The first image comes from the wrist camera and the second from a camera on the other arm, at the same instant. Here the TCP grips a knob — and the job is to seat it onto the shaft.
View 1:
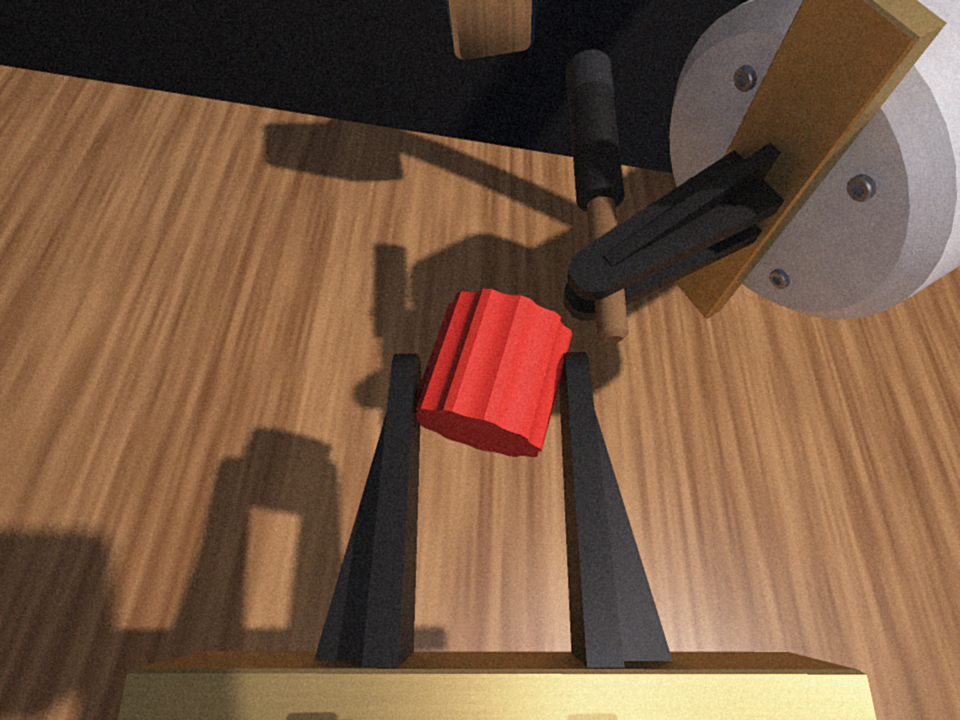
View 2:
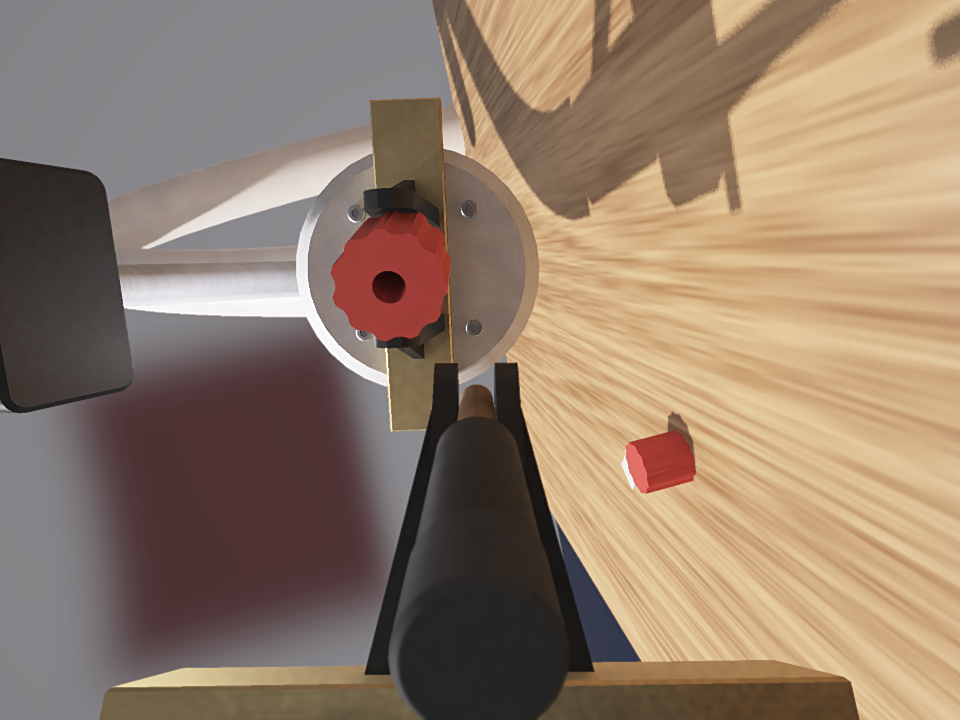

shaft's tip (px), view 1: [613, 339]
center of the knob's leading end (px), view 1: [509, 322]
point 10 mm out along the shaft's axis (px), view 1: [617, 386]
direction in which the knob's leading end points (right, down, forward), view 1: [0.28, -0.90, 0.34]
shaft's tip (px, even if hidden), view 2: [476, 399]
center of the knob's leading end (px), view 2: [389, 287]
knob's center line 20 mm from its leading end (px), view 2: [400, 259]
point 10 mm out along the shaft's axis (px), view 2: [476, 388]
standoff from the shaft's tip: 3.3 mm
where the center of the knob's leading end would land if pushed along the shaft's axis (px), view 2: [386, 287]
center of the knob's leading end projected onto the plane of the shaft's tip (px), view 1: [508, 305]

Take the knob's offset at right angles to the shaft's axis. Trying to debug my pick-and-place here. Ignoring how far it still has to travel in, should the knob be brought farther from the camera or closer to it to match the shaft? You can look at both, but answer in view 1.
Farther

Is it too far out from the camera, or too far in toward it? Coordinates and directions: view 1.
Too far in toward the camera, 18.6 mm.

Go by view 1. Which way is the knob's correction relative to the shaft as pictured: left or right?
Right

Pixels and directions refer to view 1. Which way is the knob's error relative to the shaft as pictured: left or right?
Left

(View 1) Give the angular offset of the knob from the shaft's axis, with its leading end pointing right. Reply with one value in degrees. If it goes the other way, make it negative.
+16.3

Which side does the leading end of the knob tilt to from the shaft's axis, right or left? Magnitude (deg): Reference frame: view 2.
right, 0.6 degrees
